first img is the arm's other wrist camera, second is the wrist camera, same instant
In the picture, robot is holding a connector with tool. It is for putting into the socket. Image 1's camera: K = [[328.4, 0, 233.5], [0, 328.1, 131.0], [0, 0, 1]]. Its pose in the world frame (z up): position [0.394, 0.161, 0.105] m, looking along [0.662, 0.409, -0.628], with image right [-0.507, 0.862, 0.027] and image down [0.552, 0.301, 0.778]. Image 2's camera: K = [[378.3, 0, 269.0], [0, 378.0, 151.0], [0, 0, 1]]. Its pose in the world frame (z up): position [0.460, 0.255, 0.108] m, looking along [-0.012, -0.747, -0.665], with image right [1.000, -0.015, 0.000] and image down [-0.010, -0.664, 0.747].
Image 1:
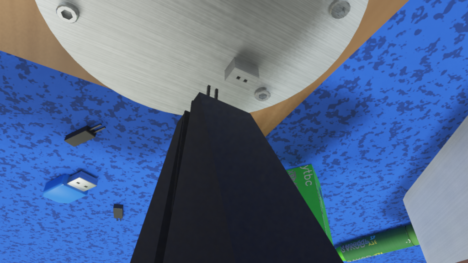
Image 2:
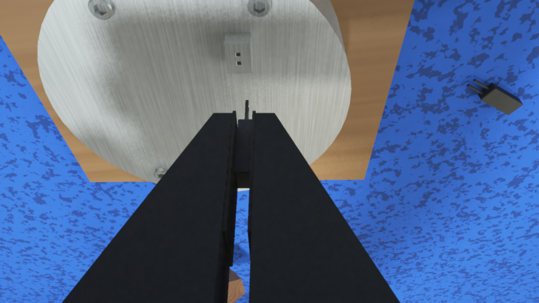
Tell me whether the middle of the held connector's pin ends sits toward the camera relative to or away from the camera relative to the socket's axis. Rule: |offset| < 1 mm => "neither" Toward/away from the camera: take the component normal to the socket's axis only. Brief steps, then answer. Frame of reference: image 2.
Image 2: tip at (247, 104), socket at (238, 59)
Image 1: tip at (212, 87), socket at (242, 79)
Let g be the gap along the axis, d the offset away from image 2's camera, and s the offset to the right in image 2
s ≈ 3.1 mm
In image 2 it looks 10.9 mm out along the axis: 0.57 g + 0.82 d - 0.02 s = 10.9
In image 1 it looks 1.8 mm out along the axis: 0.67 g - 0.49 d + 0.55 s = 1.8
Solving: g = 6.6 mm, d = 8.8 mm
=> Away
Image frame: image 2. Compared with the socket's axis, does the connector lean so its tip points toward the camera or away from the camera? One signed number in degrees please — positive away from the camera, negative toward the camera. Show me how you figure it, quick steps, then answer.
Tip at (247, 104)
20 mm back along its center line: (244, 167)
If it were straight, that would be at (243, 165)
The difference has a component of 2.3 px away from the camera
At about 2.88 px/mm, that's 2.3 / 2.88 = 0.8 mm
Its back end leans asin(0.8 / 20) = 2° that way, so its tip points toward the camera
=> -2
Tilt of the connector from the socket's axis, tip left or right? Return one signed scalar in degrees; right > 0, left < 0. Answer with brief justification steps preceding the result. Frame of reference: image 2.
Tip at (247, 104)
20 mm back along its center line: (244, 167)
If it were straight, that would be at (243, 165)
The difference has a component of 0.9 px right
At about 4.55 px/mm, that's 0.9 / 4.55 = 0.2 mm
Its back end leans asin(0.2 / 20) = 1° that way, so its tip points left
=> -1
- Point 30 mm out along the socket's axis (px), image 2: (230, 149)
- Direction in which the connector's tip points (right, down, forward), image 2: [0.00, -0.77, 0.63]
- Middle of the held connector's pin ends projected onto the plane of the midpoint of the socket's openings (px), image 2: (248, 88)
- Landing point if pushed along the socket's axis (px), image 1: (213, 72)
